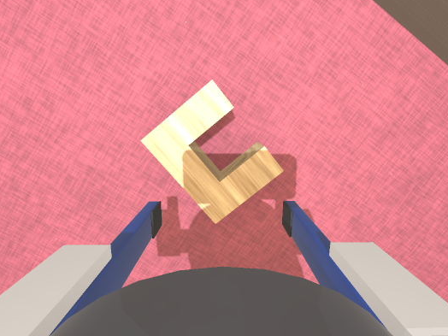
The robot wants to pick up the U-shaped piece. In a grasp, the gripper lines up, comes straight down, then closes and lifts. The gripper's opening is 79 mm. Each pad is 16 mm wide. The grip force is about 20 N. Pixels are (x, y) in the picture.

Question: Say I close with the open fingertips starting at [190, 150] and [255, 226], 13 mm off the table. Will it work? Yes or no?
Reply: No
